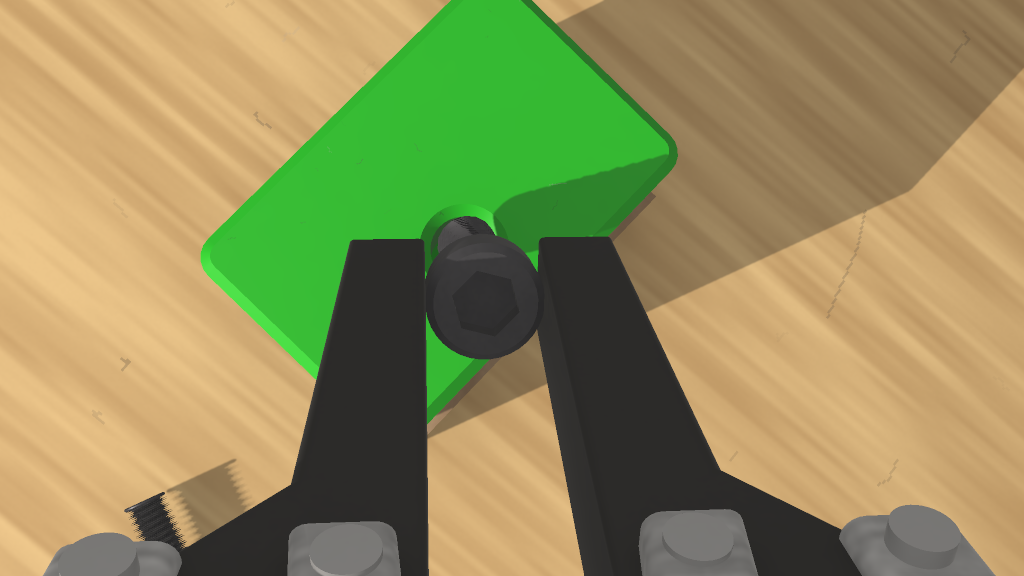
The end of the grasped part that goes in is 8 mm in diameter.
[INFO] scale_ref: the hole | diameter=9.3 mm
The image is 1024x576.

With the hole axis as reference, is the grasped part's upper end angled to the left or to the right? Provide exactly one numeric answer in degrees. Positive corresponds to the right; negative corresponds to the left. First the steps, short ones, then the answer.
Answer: Bottom at [467, 244]
30 mm back along its center line: [483, 297]
If it were straight, that would be at [477, 210]
The difference has a component of 7.5 px to the right
At about 9.55 px/mm, that's 7.5 / 9.55 = 0.8 mm
Its upper end leans asin(0.8 / 30) = 2° that way, so its bottom points to the left
Final answer: 2
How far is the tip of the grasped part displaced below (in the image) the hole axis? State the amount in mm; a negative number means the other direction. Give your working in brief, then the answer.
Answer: Bottom at [467, 244], hole at [464, 248]
Gap along the axis ≈ 3.8 mm
Pushed straight in, it lands at [466, 247]
Its miss has a component of 1.0 px toward the top of the picture
Scale that way ≈ 7.28 px/mm
Offset = 1.0 / 7.28 = 0.1 mm
Final answer: -0.1
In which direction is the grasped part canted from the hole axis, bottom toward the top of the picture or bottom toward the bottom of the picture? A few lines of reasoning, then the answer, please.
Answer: Bottom at [467, 244]
30 mm back along its center line: [483, 297]
If it were straight, that would be at [477, 210]
The difference has a component of 85.0 px toward the bottom of the picture
At about 9.51 px/mm, that's 85.0 / 9.51 = 8.9 mm
Its upper end leans asin(8.9 / 30) = 17° that way, so its bottom points toward the top of the picture
Final answer: up
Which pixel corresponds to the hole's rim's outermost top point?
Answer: [464, 214]
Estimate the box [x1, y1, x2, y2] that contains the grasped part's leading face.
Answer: [438, 216, 495, 272]
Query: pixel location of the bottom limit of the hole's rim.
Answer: [464, 282]
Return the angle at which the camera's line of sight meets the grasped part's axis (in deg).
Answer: 11°
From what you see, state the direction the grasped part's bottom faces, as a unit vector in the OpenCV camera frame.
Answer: [-0.10, -0.23, 0.97]
